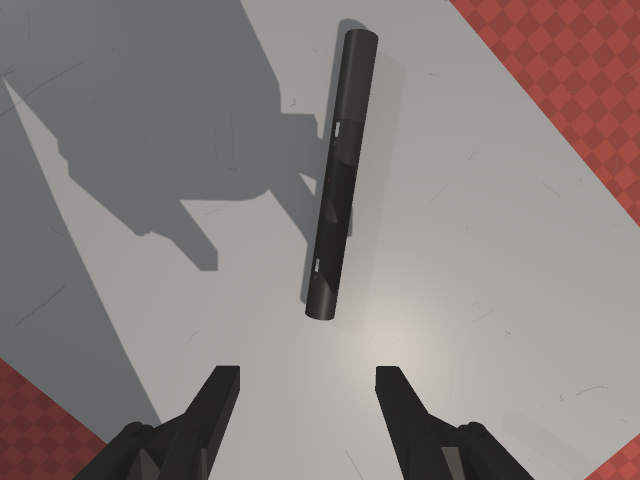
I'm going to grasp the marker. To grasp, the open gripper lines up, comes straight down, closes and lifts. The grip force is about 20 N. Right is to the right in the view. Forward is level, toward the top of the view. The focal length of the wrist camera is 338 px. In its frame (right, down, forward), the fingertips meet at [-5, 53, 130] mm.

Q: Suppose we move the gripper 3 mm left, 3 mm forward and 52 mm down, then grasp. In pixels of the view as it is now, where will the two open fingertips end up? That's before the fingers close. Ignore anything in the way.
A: [253, 319] and [351, 319]

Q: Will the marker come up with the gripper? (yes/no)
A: no
